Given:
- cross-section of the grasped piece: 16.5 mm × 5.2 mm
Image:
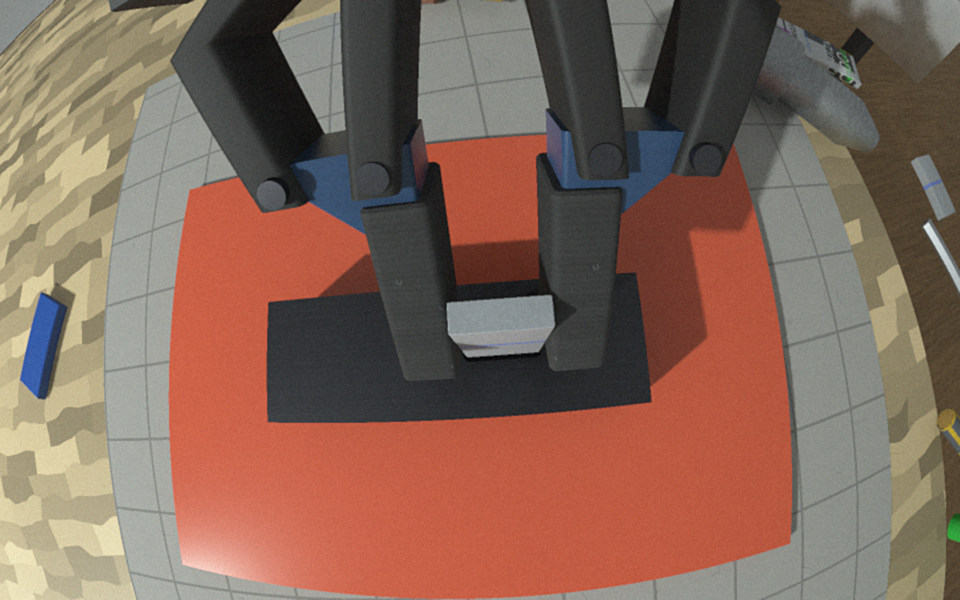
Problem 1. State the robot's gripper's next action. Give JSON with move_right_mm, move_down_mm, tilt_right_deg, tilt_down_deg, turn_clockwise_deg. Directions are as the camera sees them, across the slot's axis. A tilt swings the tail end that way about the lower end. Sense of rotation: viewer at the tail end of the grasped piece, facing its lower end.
{"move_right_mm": -0.2, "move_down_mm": -0.8, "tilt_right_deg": 0, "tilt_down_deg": 0, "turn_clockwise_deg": 0}
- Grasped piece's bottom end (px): [502, 343]
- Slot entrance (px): [501, 344]
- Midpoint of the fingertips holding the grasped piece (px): [502, 341]
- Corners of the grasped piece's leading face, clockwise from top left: [465, 334], [537, 329], [539, 351], [466, 357]
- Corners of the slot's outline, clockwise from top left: [462, 331], [539, 325], [542, 356], [463, 362]
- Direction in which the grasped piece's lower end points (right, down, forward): [0.07, 0.21, 0.98]
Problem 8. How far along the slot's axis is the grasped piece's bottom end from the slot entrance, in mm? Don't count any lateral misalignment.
Unclear from nearly end-on: roughly 5 to 17 mm. A look from the side would help.
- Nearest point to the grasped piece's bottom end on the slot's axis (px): [501, 339]
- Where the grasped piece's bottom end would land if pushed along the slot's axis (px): [502, 347]
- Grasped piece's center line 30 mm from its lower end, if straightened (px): [500, 317]
